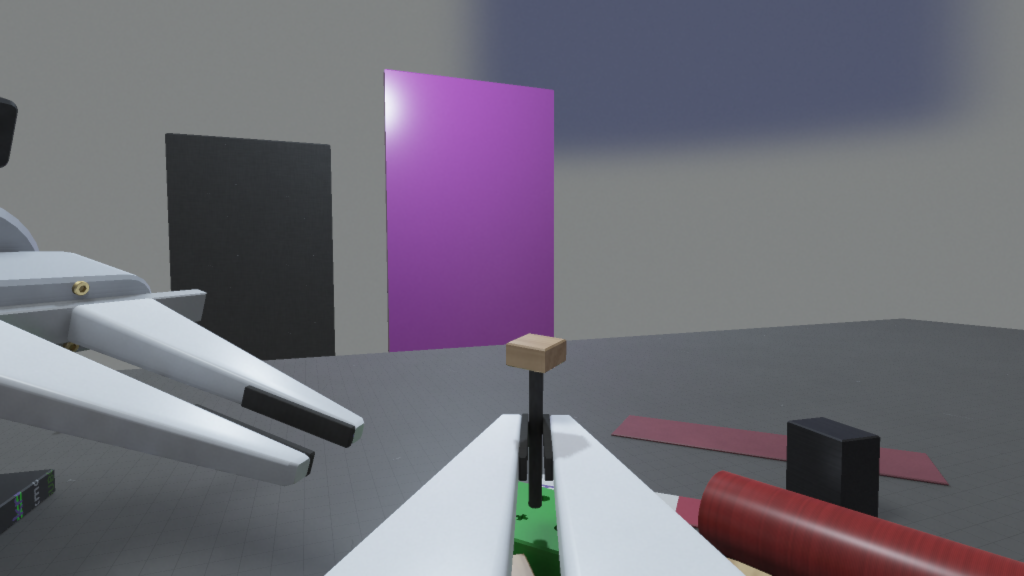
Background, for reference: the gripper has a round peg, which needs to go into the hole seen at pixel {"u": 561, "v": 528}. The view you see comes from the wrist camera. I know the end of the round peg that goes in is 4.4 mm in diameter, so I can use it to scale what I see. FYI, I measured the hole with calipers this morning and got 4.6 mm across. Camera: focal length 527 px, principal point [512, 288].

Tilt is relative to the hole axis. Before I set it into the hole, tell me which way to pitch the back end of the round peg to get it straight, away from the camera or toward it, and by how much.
Away from the camera by 7.1°

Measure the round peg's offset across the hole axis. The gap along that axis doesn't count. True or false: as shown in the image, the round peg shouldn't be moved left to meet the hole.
True

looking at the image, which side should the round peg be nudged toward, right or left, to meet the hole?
right

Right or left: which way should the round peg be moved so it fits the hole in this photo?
right
